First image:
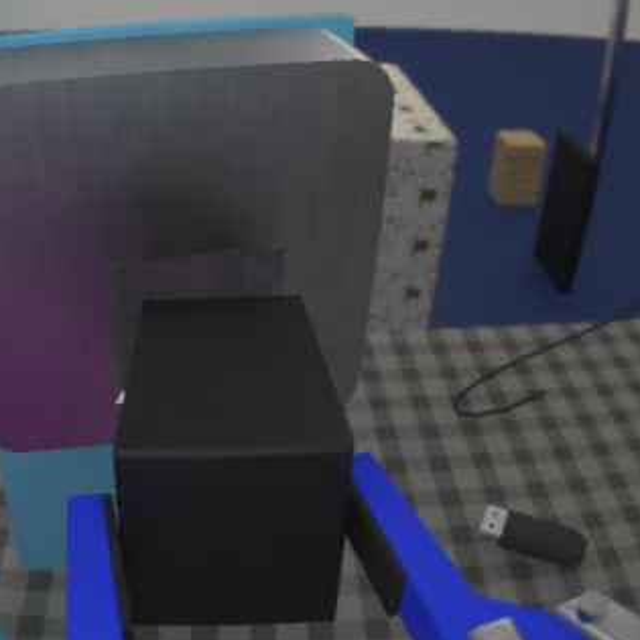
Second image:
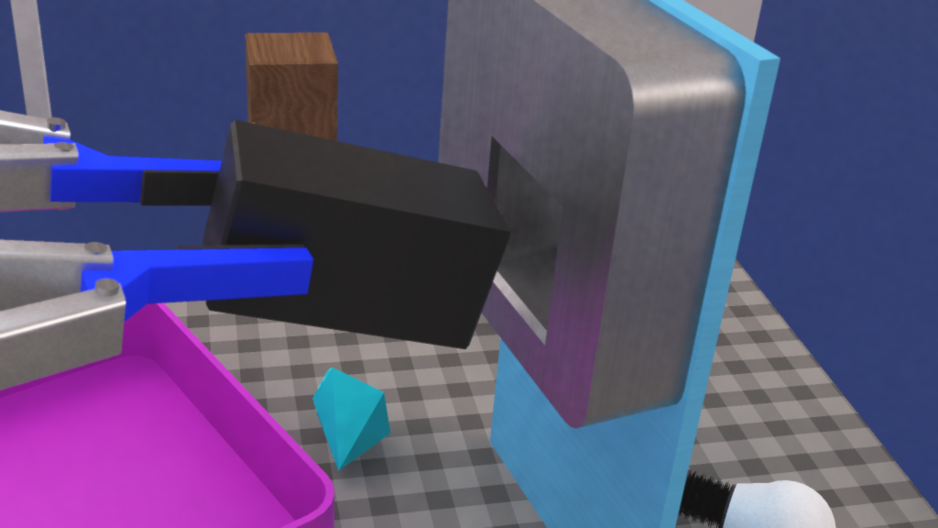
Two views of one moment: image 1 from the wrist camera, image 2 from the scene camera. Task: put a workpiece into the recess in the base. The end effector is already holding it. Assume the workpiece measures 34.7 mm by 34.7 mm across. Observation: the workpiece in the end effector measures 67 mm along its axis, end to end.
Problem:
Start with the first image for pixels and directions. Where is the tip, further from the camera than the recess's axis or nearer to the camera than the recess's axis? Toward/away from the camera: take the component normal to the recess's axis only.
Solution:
Further

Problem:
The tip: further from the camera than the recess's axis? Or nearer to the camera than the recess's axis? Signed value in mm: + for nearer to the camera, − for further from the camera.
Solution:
-2.7

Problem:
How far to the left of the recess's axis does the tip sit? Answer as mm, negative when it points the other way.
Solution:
-2.4

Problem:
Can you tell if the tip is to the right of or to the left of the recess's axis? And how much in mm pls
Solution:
2.4 mm right

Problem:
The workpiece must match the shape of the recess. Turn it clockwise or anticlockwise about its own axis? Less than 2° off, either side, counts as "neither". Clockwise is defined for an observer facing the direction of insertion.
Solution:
neither

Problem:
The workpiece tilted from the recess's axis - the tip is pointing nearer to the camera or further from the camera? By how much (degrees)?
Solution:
17° further

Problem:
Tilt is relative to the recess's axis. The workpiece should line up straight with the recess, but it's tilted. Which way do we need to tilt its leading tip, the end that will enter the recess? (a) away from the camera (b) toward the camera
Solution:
b

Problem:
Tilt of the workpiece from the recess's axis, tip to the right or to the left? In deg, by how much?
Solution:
7° right

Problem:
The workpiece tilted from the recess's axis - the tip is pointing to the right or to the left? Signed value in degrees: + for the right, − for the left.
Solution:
7
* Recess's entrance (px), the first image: (198, 328)
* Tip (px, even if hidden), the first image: (223, 368)
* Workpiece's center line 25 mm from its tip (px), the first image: (226, 419)
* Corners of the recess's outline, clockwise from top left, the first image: (116, 269), (277, 252), (268, 378), (123, 396)
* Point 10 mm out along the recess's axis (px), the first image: (206, 353)
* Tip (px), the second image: (475, 258)
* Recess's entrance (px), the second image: (517, 238)
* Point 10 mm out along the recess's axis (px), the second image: (483, 244)
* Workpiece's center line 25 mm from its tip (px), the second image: (383, 241)
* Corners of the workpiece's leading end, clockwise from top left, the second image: (480, 176), (510, 233), (469, 344), (443, 279)
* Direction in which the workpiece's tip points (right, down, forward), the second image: [0.92, 0.17, 0.34]
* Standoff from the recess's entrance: 13.8 mm
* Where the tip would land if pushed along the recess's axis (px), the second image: (522, 250)
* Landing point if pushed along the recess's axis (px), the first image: (210, 333)
